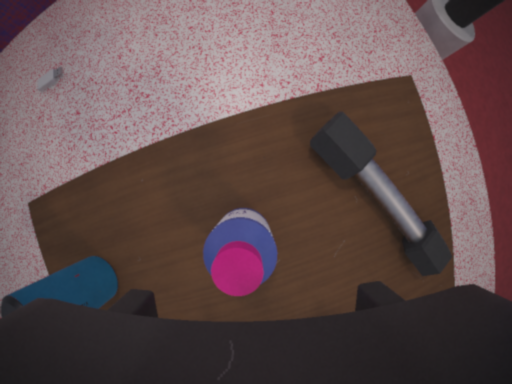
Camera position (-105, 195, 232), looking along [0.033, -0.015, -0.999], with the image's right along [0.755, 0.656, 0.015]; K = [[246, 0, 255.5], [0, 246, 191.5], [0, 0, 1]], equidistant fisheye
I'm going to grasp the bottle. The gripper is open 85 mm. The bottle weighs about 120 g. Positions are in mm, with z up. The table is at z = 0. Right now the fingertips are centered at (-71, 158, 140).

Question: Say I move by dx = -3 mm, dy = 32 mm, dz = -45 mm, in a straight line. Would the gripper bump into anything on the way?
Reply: No.

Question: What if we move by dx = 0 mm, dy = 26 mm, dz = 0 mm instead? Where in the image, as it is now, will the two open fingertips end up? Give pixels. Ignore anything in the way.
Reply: (192, 264) and (393, 251)

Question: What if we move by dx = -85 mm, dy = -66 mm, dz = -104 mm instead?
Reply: (94, 234) and (176, 236)

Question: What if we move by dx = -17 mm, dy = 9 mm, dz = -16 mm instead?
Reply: (151, 253) and (331, 249)

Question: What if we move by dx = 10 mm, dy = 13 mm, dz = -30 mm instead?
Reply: (206, 276) and (362, 267)

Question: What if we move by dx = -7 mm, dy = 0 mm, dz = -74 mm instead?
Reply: (187, 250) and (307, 247)

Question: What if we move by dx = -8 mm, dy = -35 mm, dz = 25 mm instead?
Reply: (85, 361) and (296, 382)
